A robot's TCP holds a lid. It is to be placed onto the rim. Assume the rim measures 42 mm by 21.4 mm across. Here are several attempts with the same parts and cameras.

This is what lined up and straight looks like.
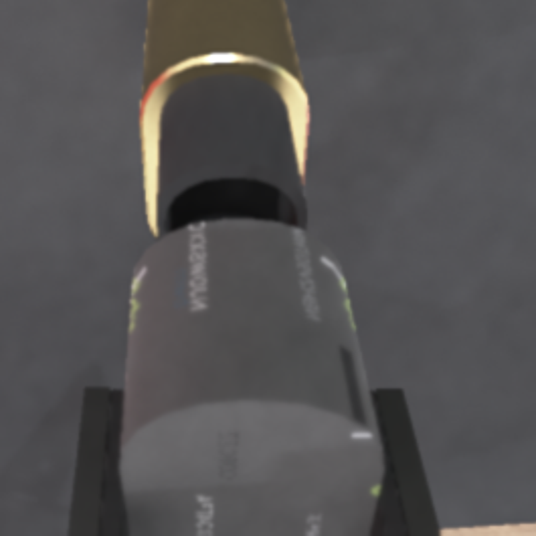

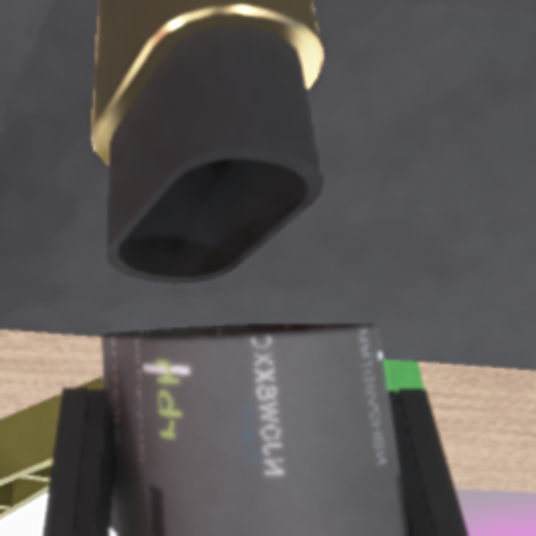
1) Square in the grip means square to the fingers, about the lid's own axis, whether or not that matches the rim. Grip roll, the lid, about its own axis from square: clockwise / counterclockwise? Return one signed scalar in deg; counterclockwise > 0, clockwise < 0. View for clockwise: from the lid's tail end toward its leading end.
-19

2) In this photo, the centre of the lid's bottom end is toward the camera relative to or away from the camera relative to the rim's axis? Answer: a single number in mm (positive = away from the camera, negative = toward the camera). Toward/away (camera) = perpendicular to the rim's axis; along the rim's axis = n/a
-2.2

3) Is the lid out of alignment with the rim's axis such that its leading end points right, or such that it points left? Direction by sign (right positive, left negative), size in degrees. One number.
-1
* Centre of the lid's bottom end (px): (223, 329)
